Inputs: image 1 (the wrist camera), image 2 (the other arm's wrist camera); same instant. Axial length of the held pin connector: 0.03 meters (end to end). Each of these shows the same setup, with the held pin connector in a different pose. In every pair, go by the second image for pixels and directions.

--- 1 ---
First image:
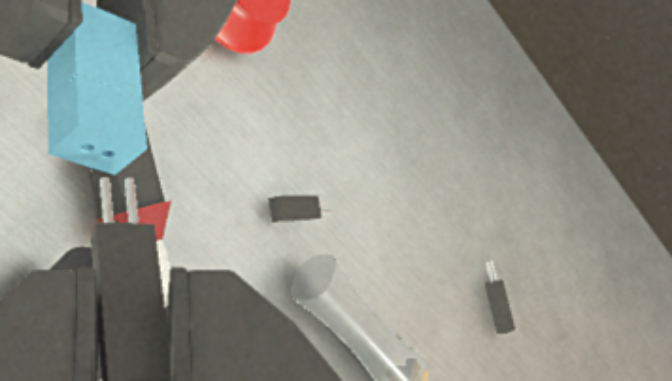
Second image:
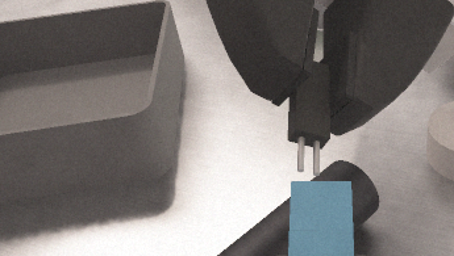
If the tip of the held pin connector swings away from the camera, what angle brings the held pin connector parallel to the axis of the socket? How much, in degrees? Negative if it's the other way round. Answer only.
-3

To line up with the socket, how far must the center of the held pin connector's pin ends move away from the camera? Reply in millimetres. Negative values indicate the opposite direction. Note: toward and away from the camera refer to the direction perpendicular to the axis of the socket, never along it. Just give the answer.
0.7

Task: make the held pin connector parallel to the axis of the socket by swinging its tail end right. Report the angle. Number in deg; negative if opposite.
0

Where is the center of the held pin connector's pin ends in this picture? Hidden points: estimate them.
(308, 172)

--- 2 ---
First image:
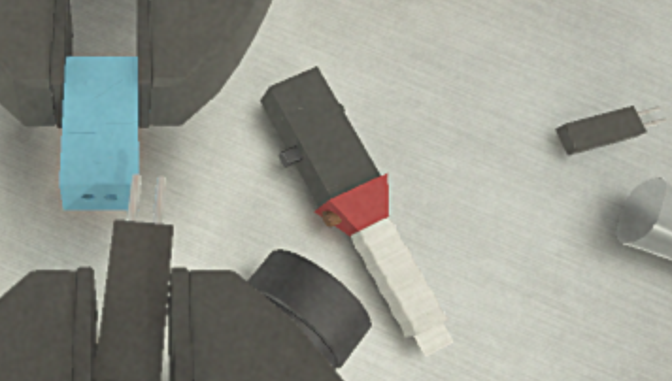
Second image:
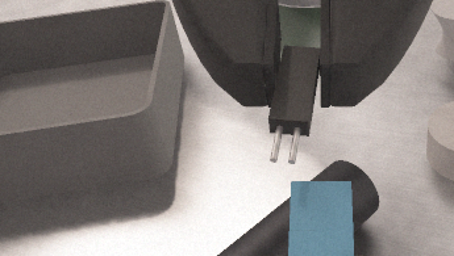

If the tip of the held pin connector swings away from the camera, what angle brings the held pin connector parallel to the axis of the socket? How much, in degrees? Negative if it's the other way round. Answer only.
-1

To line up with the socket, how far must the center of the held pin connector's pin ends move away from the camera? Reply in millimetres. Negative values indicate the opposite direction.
8.2

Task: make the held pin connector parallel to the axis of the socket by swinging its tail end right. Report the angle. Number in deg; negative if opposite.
-6

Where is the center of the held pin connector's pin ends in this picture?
(282, 161)
